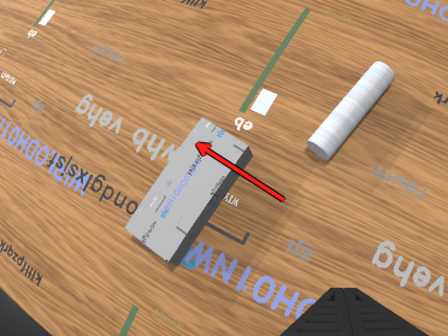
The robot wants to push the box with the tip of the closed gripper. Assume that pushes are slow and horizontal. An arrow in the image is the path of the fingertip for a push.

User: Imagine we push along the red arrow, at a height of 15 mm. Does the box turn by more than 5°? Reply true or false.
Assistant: true

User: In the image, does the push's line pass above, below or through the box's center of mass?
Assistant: Above it

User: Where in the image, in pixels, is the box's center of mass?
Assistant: [189, 190]
